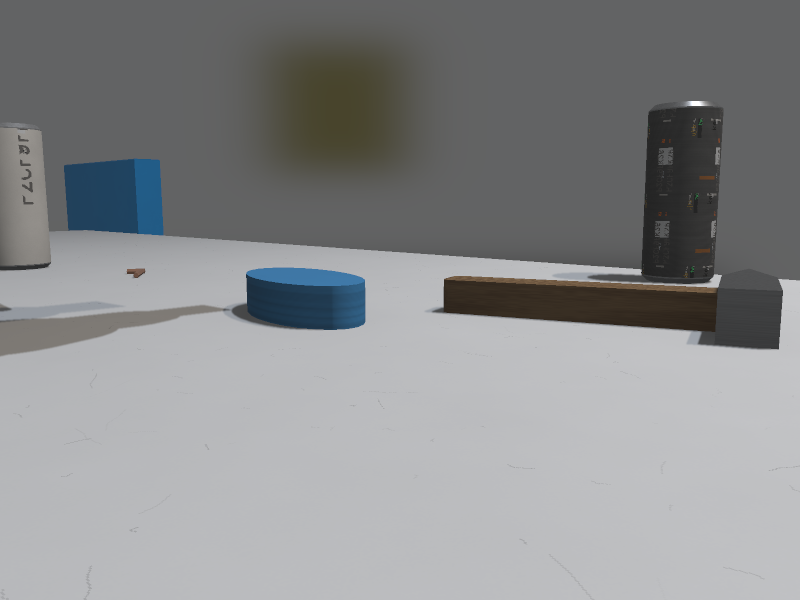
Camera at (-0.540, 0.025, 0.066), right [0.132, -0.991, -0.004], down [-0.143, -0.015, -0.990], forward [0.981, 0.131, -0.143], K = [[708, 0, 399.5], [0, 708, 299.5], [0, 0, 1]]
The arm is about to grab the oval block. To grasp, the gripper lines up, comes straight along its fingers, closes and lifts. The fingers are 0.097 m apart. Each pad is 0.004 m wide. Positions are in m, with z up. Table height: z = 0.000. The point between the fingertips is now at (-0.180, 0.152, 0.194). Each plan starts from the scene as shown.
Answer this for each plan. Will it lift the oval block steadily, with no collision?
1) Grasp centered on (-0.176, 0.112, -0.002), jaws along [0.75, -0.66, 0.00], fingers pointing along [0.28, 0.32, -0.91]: No.
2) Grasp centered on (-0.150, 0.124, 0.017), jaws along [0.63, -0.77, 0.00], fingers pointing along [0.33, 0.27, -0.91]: Yes.
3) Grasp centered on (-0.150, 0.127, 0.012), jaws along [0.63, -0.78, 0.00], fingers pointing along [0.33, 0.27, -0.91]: Yes.
